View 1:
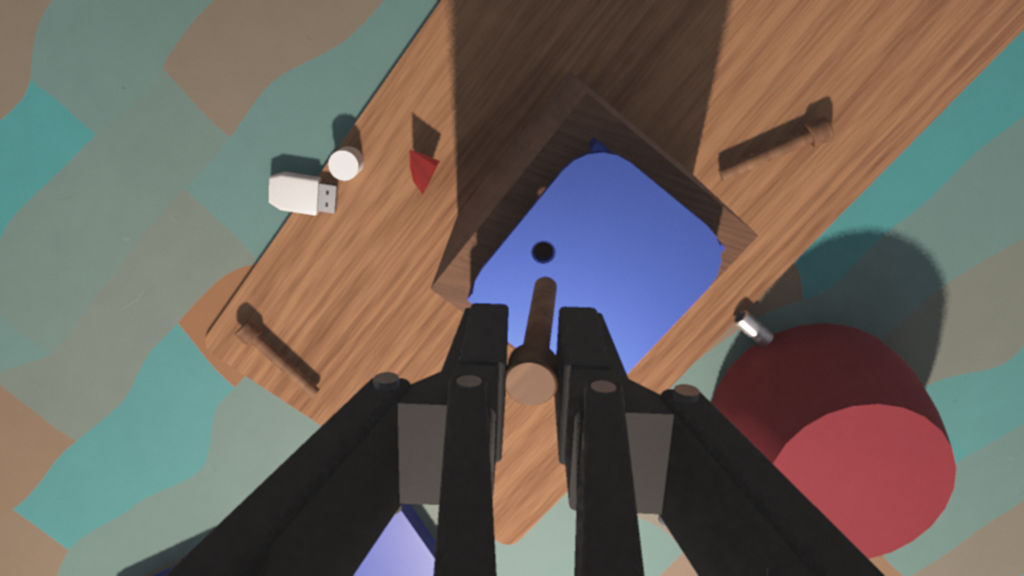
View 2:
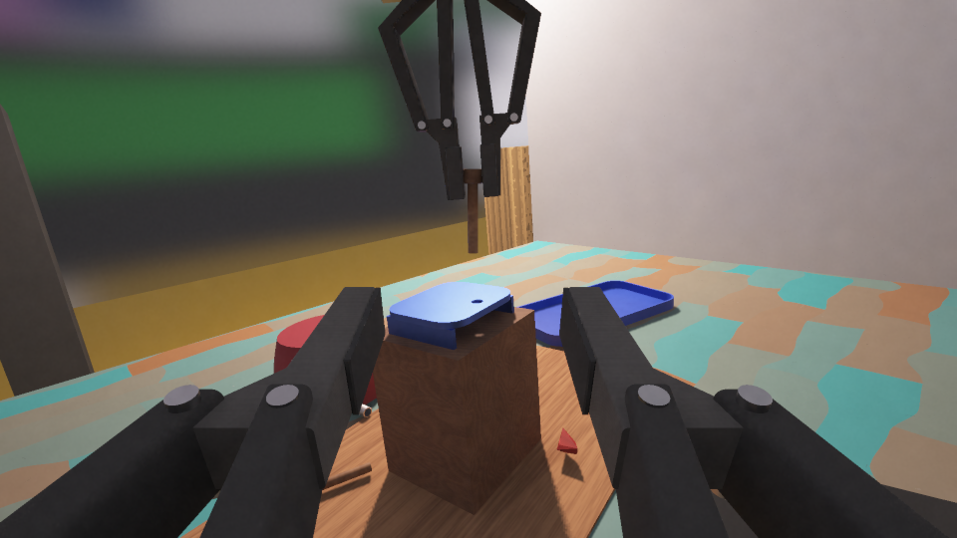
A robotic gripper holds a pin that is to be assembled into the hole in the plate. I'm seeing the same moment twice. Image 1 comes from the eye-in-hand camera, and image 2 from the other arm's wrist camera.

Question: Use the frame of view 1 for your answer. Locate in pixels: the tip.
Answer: (545, 287)

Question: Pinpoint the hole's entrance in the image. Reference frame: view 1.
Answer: (543, 252)

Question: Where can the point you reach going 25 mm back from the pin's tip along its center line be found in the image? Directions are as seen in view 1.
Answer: (539, 326)

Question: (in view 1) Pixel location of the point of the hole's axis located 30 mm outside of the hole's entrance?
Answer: (545, 282)

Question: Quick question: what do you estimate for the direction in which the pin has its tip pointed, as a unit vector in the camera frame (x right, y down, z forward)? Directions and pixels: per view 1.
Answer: [0.11, -0.41, 0.91]

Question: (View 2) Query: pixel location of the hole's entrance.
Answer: (477, 301)

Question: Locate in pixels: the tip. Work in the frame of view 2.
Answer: (472, 252)

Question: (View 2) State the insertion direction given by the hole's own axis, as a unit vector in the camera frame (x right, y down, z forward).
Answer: [0.08, 0.96, 0.26]

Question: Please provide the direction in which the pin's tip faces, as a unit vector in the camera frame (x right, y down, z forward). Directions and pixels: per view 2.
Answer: [0.00, 0.98, 0.19]

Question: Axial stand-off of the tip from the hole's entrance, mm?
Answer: 34 mm

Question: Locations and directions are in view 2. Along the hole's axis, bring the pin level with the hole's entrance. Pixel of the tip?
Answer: (477, 301)

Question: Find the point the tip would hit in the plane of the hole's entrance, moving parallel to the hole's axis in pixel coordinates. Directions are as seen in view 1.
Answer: (543, 252)

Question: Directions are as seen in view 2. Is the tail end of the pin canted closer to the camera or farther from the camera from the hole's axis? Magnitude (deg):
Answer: 3.9° farther

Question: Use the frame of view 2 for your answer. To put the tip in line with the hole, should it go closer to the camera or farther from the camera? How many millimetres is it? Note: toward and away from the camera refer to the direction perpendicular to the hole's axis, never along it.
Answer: 0 mm

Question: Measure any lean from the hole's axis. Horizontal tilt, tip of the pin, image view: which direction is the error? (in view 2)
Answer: Left

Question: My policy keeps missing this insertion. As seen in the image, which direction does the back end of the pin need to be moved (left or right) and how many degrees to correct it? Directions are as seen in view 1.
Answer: Right, 5.1 degrees

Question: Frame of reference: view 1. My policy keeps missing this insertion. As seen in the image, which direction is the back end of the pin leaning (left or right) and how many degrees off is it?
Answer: Left, 5.1 degrees

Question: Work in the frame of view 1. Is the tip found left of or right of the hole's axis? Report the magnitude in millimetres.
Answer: 0 mm
